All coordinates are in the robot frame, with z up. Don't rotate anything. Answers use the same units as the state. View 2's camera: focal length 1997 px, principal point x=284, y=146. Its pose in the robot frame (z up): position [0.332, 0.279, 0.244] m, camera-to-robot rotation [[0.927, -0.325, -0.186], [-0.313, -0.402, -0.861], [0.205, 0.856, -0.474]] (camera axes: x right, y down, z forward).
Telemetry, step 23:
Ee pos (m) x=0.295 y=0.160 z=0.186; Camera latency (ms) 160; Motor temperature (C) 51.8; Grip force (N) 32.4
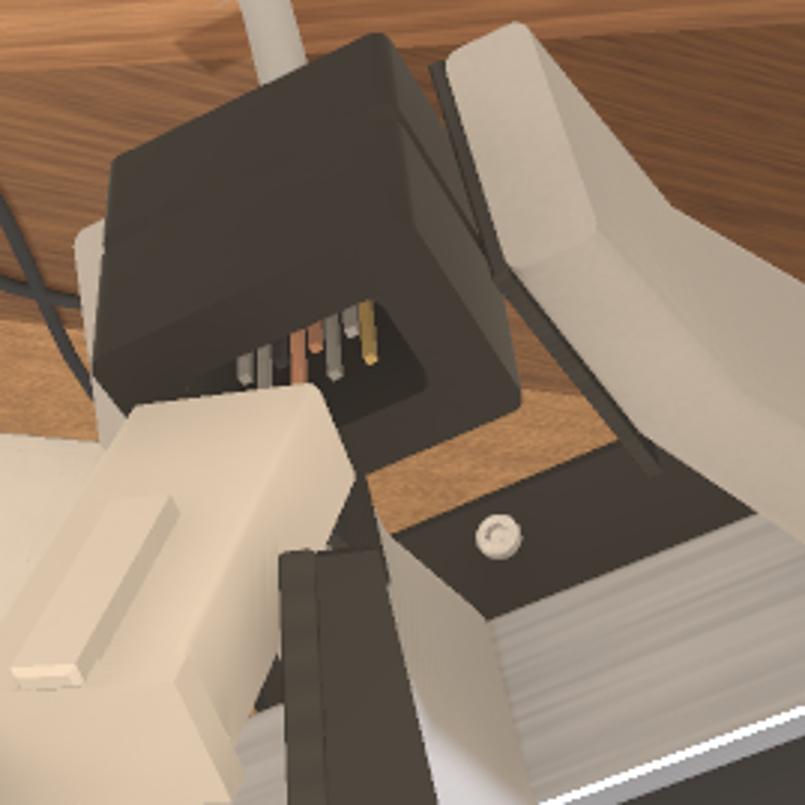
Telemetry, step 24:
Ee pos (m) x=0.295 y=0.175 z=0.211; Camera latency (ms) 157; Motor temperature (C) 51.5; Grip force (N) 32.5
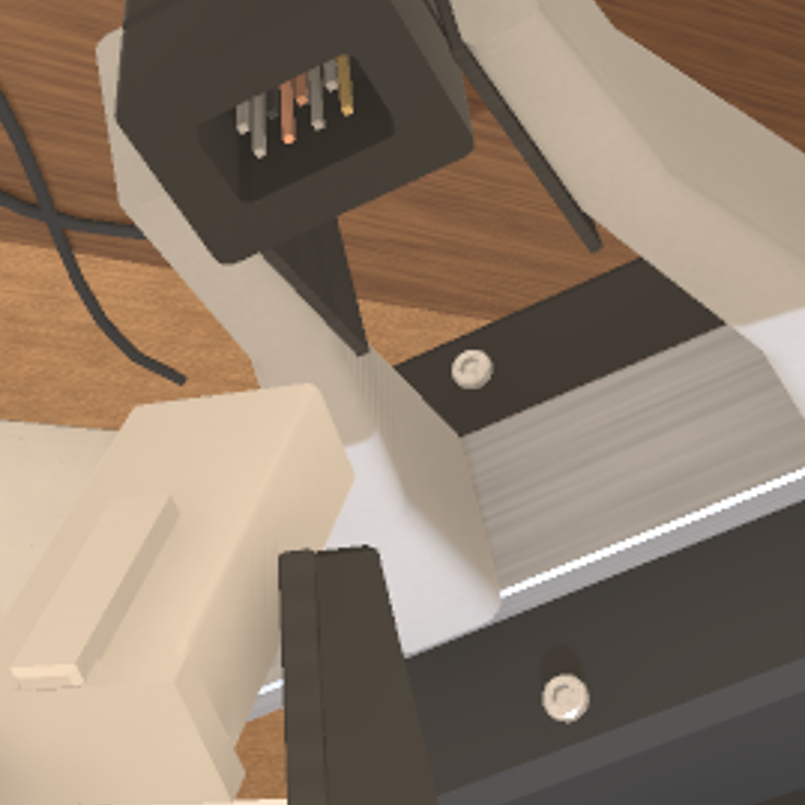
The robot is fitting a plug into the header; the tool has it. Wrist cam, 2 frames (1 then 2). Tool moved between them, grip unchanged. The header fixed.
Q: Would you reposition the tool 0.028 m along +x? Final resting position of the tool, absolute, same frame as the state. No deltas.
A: x=0.323 y=0.175 z=0.211
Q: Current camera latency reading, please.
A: 157 ms
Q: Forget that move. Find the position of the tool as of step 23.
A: x=0.295 y=0.160 z=0.186
